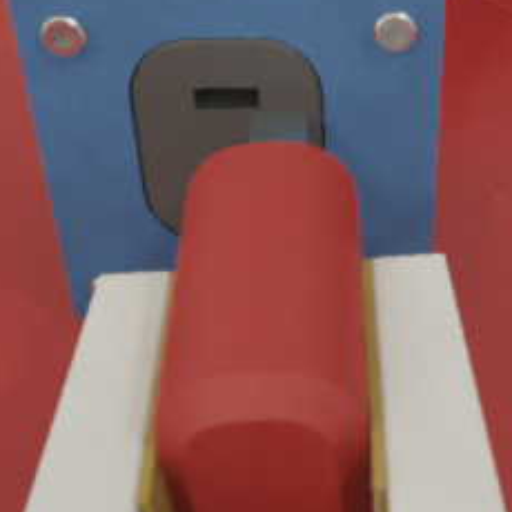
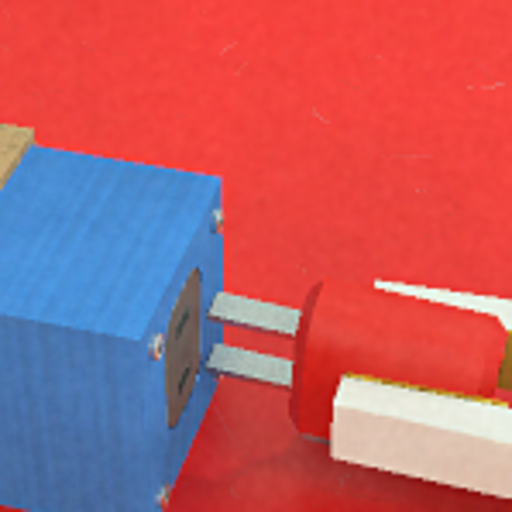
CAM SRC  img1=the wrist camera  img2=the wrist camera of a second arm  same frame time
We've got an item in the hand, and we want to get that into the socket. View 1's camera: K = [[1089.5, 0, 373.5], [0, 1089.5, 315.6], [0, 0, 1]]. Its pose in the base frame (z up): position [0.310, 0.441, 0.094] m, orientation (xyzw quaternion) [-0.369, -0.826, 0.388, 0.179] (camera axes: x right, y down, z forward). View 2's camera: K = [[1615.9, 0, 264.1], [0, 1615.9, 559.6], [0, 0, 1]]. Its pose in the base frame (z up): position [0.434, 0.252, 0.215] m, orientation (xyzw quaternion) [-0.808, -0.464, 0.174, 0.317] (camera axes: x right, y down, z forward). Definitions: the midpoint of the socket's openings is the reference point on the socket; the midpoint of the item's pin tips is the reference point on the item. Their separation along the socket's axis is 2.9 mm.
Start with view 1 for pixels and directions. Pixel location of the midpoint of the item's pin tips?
x=285, y=161
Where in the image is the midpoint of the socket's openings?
x=231, y=146
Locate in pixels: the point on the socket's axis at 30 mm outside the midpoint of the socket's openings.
x=213, y=306
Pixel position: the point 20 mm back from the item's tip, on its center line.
x=281, y=272
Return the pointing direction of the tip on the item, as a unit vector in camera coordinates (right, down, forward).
[-0.04, -0.68, 0.73]
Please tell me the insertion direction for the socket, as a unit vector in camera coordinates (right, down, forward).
[-0.05, -0.63, 0.77]
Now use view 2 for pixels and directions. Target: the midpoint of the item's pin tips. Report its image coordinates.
x=210, y=331
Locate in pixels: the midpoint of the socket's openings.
x=184, y=349
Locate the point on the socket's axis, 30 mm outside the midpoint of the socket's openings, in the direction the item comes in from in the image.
x=348, y=380
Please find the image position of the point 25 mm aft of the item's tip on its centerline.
x=343, y=363
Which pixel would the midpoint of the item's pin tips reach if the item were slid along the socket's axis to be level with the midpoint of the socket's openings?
x=194, y=328
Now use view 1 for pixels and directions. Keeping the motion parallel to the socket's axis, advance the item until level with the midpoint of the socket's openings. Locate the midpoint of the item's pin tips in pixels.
x=286, y=148
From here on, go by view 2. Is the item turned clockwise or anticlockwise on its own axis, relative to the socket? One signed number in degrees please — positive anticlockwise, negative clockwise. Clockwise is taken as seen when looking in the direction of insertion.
3
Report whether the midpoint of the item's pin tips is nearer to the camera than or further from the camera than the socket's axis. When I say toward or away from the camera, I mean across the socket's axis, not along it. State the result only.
Further
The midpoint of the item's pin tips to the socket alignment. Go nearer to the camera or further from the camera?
Nearer
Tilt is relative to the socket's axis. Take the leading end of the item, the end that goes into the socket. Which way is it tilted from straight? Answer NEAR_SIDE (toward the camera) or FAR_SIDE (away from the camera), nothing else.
NEAR_SIDE
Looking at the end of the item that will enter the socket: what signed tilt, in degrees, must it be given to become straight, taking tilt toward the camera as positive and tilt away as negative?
-2°
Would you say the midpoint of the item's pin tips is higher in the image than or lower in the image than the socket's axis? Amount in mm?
4.0 mm higher
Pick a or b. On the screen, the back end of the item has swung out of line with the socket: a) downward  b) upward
a
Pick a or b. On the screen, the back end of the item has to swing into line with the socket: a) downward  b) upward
b
